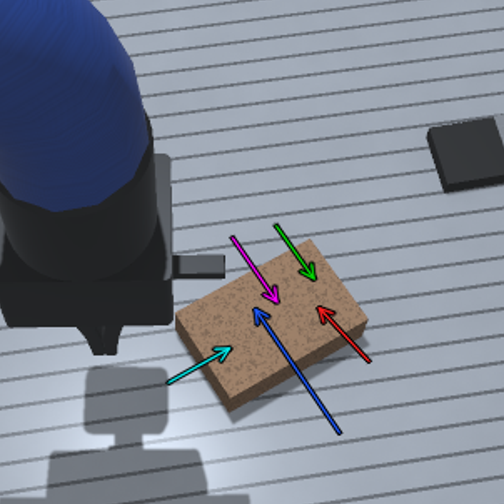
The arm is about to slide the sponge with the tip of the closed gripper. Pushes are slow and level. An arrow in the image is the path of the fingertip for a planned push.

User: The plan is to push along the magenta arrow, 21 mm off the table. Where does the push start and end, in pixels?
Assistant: From (232, 237) to (276, 301)

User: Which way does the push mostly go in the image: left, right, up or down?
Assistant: down

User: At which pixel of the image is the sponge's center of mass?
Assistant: (270, 324)

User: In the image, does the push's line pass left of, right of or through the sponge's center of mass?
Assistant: Right of it

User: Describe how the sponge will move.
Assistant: It slides, and turns clockwise by about 20° (seen from above).
